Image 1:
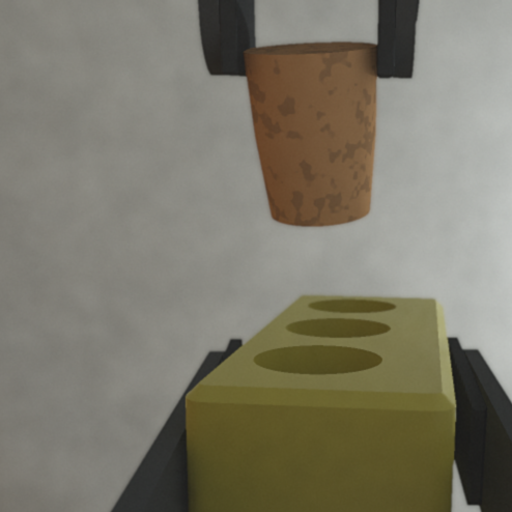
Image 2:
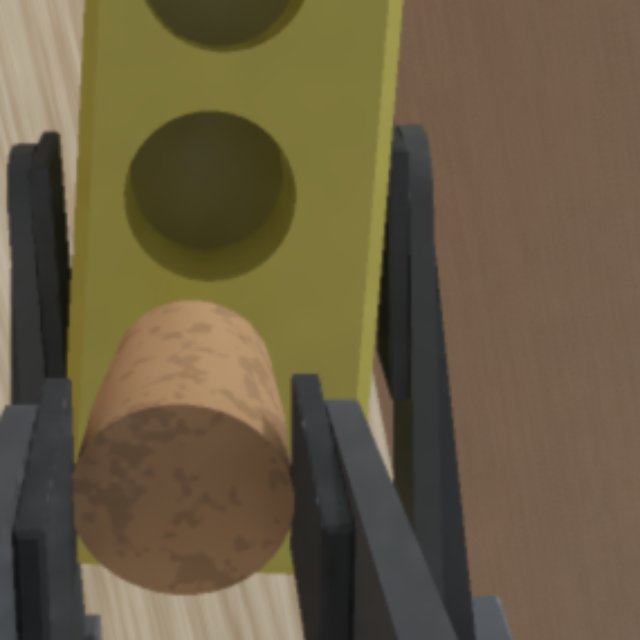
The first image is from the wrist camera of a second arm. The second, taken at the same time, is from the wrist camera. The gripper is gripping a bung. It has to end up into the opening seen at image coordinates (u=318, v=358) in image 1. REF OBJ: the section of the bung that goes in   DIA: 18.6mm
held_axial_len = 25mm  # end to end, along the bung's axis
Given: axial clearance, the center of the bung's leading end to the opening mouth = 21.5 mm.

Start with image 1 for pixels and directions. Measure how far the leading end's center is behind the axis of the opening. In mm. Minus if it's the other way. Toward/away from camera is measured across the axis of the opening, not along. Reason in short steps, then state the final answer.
Image 1: leading end at (320, 211), opening at (318, 358)
Image 2: leading end at (192, 371), opening at (196, 418)
Let g be the gap along the axis, d the offset away from image 1's camera, and s the offset to the right in image 1
s ≈ 0.2 mm
In image 1 it looks 23.4 mm out along the axis: 0.97 g + 0.23 d = 23.4
In image 2 it looks -4.8 mm out along the axis: 0.25 g - 0.97 d - 0.04 s = -4.8
Solving: g = 21.6 mm, d = 10.5 mm
=> +10.5

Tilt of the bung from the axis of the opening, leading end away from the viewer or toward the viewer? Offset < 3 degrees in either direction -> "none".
Away

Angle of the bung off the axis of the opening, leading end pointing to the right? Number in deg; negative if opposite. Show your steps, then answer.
Leading end at (320, 211)
20 mm back along its center line: (312, 81)
If it were straight, that would be at (321, 81)
The difference has a component of 8.8 px to the left
At about 6.6 px/mm, that's 8.8 / 6.6 = 1.3 mm
Its tail end leans asin(1.3 / 20) = 4° that way, so its leading end points to the right
=> +4

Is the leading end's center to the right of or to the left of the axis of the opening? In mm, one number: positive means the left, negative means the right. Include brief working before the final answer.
Leading end at (320, 211), opening at (318, 358)
Gap along the axis ≈ 21.5 mm
Pushed straight in, it lands at (319, 344)
Its miss has a component of 1.6 px to the right
Scale that way ≈ 6.37 px/mm
Offset = 1.6 / 6.37 = 0.3 mm
=> -0.3

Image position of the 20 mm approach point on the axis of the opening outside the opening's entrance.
(318, 224)

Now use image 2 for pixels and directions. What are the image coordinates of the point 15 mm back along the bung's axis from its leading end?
(186, 446)

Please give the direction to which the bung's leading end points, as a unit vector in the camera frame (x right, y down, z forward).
[0.03, -0.43, 0.90]

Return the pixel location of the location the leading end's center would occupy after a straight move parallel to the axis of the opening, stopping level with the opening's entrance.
(191, 329)

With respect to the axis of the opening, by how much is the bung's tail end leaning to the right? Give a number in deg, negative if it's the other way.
-3
